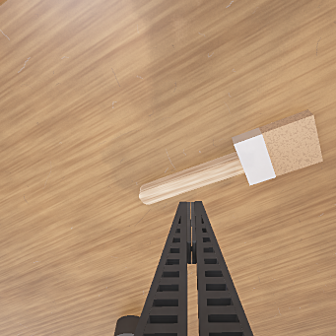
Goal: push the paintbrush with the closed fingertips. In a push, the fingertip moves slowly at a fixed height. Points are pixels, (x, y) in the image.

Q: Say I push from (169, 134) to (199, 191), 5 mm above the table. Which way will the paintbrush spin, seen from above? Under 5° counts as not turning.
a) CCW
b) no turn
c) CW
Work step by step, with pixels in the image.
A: In the image, it goes mostly down.
The center of mass is at (242, 161).
The push's line passes left of the center of mass.
Pushing down, left of the center of mass, turns it counterclockwise.
Answer: a
